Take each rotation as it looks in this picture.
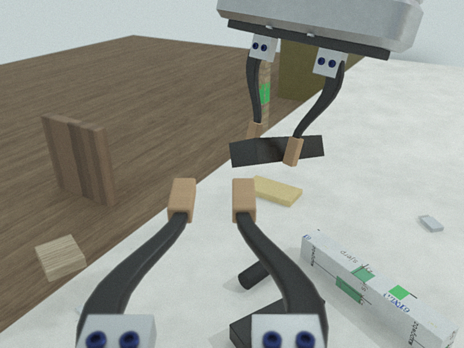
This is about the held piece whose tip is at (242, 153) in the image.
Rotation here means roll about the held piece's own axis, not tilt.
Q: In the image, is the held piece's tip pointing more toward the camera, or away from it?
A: Toward
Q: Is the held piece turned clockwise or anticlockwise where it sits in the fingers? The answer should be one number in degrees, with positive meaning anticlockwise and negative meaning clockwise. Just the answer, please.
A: 27
